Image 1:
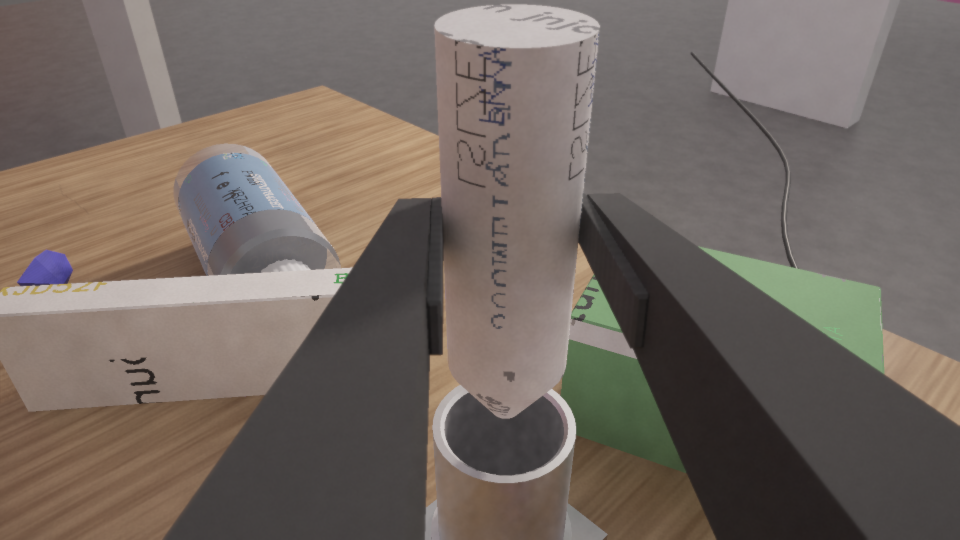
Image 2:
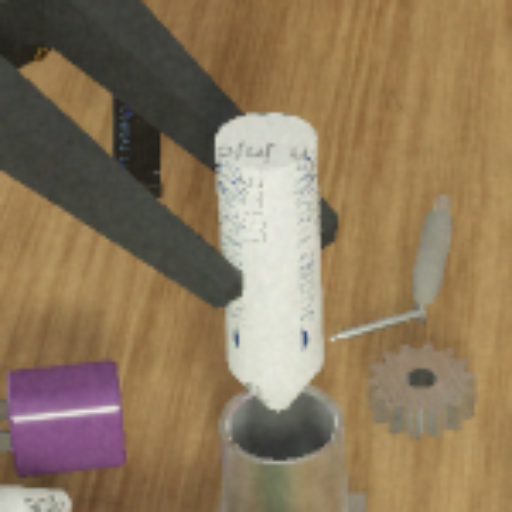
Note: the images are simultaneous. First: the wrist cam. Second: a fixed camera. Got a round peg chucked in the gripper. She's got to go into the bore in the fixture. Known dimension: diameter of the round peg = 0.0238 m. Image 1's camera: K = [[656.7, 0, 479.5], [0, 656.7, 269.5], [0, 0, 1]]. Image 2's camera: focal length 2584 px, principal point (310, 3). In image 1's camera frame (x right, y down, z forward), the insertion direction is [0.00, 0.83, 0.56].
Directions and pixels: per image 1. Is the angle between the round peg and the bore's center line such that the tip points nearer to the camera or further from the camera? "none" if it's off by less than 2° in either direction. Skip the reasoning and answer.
none

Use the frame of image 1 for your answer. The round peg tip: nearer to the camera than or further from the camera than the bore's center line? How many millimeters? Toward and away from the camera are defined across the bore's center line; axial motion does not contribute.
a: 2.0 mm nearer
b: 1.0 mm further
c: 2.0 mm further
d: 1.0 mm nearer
d
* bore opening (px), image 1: (504, 423)
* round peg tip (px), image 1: (505, 407)
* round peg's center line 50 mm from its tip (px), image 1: (511, 201)
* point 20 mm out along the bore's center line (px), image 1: (506, 355)
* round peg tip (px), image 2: (278, 402)
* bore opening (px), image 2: (281, 422)
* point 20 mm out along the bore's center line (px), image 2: (279, 360)
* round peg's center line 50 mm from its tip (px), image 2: (270, 241)
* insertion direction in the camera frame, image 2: [0.02, 0.85, 0.53]
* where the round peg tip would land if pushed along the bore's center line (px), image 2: (278, 420)
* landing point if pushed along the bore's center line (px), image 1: (504, 427)
